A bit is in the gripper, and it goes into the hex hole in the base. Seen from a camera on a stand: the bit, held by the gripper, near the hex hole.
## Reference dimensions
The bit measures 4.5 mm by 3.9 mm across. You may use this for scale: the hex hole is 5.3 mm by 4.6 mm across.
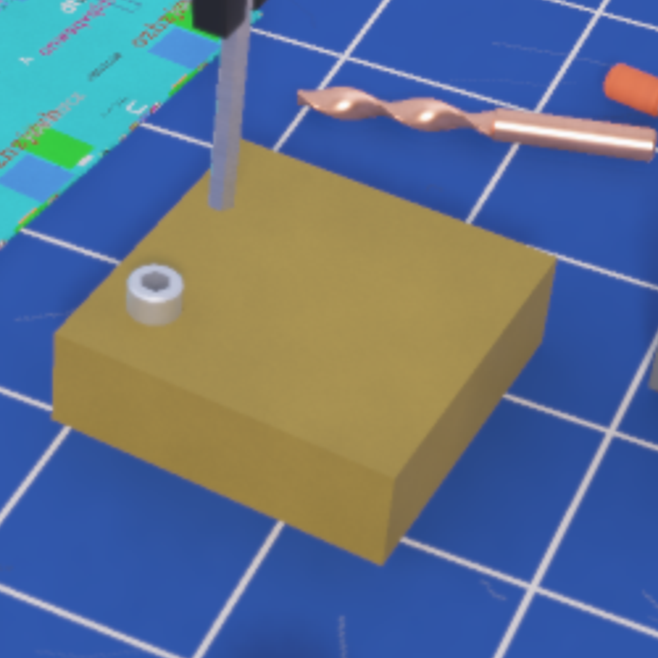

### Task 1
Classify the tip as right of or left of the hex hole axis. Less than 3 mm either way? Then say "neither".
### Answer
Right

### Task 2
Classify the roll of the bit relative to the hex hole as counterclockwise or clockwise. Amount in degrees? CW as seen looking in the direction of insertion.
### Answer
Hard to tell from this view: probably between 8° clockwise and 26° counterclockwise. A closer look or another angle would help.

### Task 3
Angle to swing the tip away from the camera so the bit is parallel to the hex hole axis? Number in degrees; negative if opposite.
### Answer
1

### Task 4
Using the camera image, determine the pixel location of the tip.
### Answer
[220, 204]

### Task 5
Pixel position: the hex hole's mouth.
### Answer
[155, 281]

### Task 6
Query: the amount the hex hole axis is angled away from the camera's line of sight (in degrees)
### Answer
50

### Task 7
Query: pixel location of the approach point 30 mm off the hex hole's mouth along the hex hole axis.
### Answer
[164, 131]

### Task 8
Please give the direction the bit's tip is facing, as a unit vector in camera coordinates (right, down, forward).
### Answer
[-0.01, 0.80, 0.60]

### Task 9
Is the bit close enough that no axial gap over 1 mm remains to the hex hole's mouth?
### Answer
No

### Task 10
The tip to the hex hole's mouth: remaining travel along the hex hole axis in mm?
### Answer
16.1 mm

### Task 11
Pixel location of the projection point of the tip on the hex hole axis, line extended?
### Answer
[160, 202]

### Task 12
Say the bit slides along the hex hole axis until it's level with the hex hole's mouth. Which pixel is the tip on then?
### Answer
[214, 282]
